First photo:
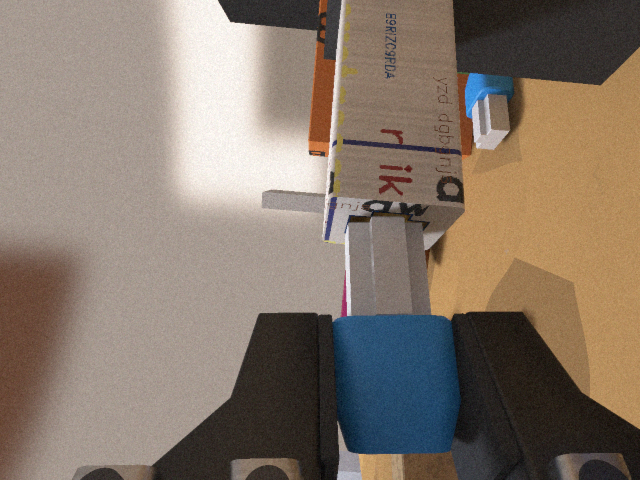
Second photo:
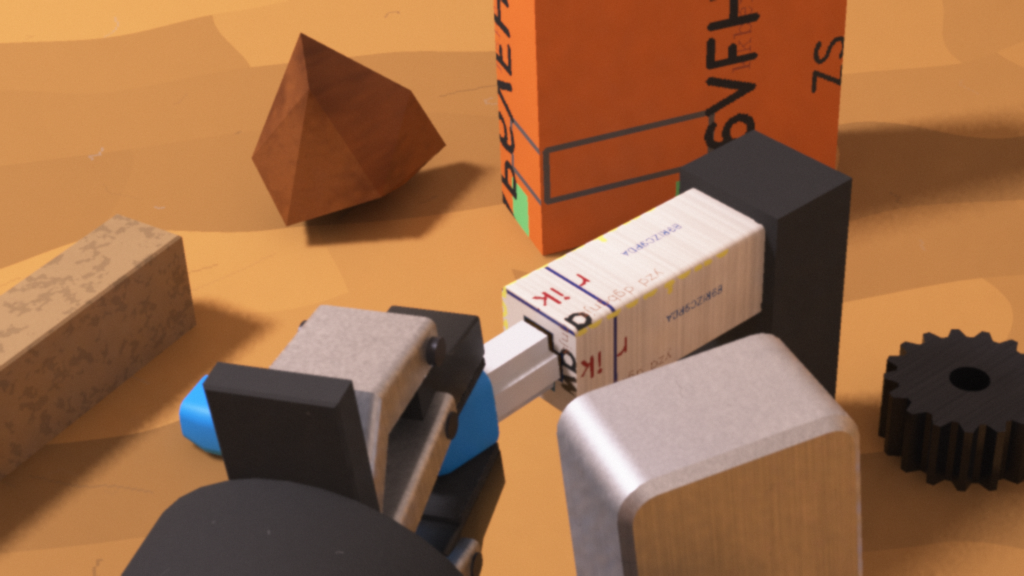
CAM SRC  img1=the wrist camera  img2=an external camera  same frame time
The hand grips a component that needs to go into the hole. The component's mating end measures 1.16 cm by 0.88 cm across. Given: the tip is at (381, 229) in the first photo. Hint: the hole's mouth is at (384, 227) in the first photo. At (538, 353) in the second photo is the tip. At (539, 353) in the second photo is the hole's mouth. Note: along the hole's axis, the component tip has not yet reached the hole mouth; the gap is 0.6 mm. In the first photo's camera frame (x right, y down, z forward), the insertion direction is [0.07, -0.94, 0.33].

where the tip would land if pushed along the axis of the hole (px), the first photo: (381, 226)
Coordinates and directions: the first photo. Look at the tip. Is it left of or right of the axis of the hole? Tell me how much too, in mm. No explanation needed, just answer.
0.6 mm left
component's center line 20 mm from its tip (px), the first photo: (389, 355)
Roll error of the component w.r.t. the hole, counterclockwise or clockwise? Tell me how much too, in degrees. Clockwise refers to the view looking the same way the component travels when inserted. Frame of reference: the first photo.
1° counterclockwise
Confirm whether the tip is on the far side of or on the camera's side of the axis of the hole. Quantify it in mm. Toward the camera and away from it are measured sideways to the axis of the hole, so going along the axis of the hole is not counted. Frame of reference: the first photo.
0.7 mm to the camera's side
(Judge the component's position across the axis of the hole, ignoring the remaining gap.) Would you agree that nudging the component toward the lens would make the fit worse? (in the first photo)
Yes
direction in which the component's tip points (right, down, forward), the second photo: [0.75, -0.46, 0.47]
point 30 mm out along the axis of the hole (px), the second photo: (406, 427)
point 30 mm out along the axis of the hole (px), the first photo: (381, 424)
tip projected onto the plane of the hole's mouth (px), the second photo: (541, 351)
